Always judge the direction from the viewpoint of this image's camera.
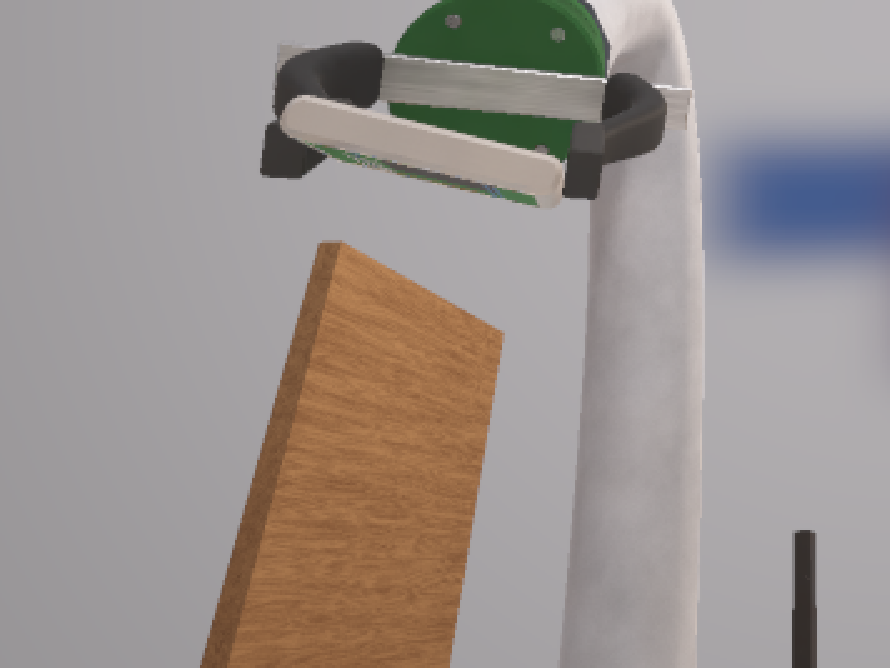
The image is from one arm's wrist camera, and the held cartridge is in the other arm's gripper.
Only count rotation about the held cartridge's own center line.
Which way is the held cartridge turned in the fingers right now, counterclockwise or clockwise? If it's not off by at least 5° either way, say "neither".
clockwise
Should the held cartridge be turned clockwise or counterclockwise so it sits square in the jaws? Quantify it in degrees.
counterclockwise, 10°
